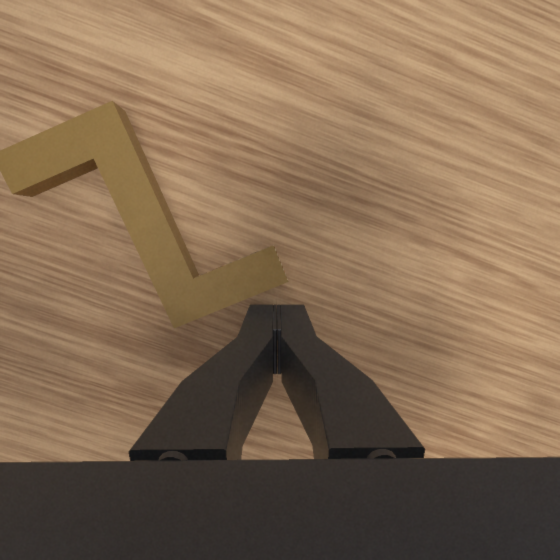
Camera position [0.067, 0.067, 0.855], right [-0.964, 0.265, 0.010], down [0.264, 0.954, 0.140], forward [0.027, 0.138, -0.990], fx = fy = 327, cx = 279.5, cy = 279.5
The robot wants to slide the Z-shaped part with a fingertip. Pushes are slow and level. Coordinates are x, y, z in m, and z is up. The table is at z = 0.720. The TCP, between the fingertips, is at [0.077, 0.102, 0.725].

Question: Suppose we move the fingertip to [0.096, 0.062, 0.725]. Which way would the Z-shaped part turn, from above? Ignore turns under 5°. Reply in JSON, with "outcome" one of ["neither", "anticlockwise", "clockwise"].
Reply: {"outcome": "anticlockwise"}

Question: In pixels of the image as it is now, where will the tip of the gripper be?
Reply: [201, 242]
